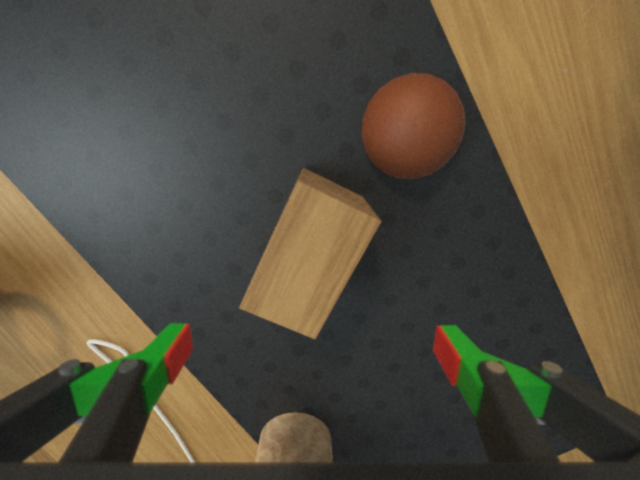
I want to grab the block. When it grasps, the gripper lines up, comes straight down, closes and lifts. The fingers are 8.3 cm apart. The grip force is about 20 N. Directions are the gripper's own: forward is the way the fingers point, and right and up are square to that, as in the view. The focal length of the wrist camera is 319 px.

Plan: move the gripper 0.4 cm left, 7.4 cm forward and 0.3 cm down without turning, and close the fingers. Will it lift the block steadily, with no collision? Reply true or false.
true

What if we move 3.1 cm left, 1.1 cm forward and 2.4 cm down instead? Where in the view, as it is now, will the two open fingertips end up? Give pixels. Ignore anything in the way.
[129, 371] and [340, 372]

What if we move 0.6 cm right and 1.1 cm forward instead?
[217, 318] and [438, 320]

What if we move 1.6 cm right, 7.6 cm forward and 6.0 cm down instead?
[272, 346] and [405, 347]

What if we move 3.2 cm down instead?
[201, 410] and [423, 410]

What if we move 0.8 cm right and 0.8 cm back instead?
[206, 352] and [467, 354]

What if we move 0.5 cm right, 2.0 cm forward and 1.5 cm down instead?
[226, 339] and [426, 340]

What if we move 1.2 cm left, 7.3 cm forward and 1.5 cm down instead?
[221, 283] and [366, 284]
